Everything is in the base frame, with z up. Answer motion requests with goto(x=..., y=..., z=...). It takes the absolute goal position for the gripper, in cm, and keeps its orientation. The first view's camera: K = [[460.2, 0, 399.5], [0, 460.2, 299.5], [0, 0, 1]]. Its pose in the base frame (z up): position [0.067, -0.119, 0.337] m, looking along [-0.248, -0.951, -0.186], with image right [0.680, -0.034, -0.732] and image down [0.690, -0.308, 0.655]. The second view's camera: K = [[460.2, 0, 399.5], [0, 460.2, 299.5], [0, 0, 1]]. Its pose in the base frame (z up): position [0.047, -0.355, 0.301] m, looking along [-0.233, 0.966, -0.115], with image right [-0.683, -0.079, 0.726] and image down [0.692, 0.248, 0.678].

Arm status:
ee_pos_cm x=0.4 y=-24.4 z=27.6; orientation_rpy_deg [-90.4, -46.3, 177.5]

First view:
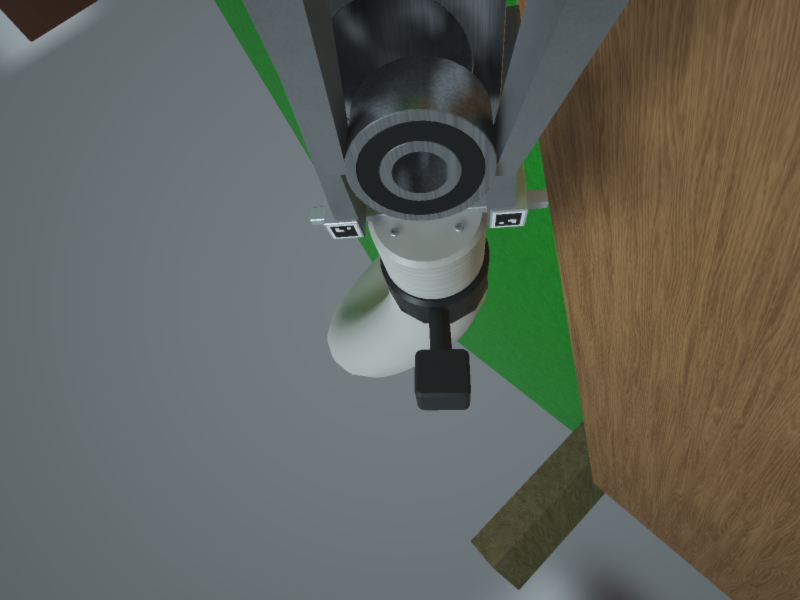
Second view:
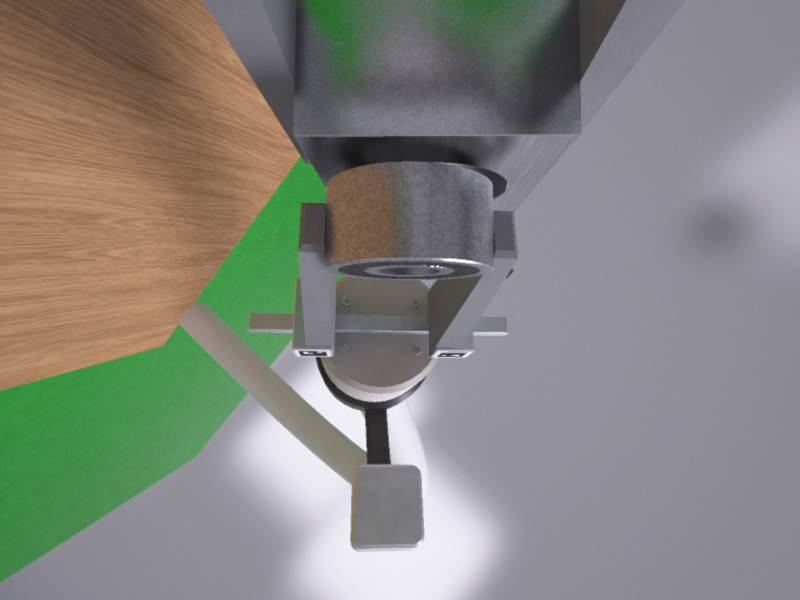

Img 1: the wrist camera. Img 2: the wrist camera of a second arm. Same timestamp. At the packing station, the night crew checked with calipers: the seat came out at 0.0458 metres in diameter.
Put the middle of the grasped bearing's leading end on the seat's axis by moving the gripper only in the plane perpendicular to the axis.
goto(x=-0.3, y=-23.0, z=28.0)

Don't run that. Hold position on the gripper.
goto(x=0.4, y=-24.4, z=27.6)

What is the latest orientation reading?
[-90.4, -46.3, 177.5]
